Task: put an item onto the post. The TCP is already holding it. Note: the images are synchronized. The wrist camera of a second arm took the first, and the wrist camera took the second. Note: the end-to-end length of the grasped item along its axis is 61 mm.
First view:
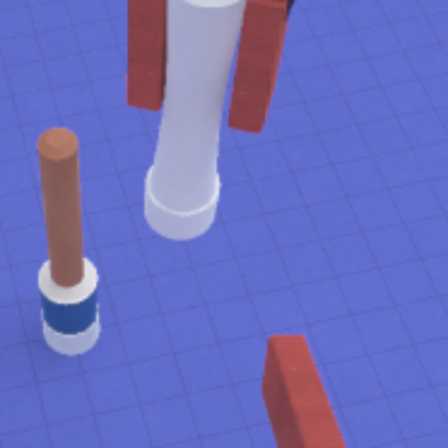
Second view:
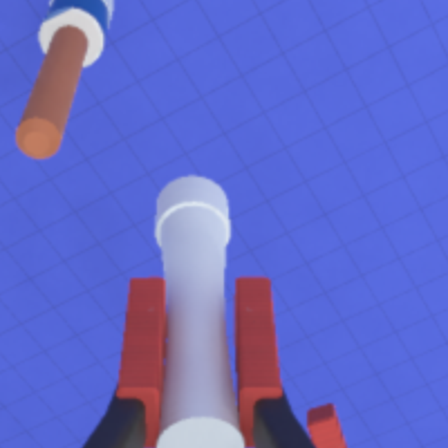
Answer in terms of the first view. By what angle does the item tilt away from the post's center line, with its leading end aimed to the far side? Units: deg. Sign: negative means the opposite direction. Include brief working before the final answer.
If it were straight, the item would be seen about 36° from end-on
It's seen about 32° from end-on
Its back end leans 36 - 32 = 4° to the near side, so its leading end points to the far side
Answer: 4
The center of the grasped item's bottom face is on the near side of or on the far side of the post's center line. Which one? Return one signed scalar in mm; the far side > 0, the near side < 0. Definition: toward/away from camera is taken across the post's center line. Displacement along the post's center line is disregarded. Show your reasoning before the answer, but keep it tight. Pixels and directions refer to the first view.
The first view: leading end at [179, 210], post at [57, 137]
The second view: leading end at [192, 205], post at [36, 143]
Let g be the gap along the axis, d the offset away from the first view's camera, and s the offset to the right in the first view
s ≈ 24.0 mm
In the first view it looks -15.3 mm out along the axis: 0.64 g + 0.77 d - 0.07 s = -15.3
In the second view it looks 1.7 mm out along the axis: 0.47 g - 0.7 d - 0.54 s = 1.7
Solving: g = 2.2 mm, d = -19.5 mm
Answer: -19.5
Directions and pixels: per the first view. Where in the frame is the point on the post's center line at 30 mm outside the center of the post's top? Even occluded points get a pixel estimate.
[48, 28]
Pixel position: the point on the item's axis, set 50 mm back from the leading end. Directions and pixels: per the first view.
[203, 29]
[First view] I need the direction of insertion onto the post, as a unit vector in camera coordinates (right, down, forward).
[0.04, 0.51, 0.86]
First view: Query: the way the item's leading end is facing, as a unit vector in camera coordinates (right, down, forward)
[0.03, 0.45, 0.89]
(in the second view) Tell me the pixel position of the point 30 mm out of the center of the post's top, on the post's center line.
[8, 227]
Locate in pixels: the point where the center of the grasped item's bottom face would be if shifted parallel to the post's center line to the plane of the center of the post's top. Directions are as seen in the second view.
[192, 200]
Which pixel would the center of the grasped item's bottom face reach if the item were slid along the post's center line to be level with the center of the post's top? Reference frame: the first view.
[178, 216]
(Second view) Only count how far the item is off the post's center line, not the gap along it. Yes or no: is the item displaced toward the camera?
No
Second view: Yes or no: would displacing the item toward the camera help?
Yes
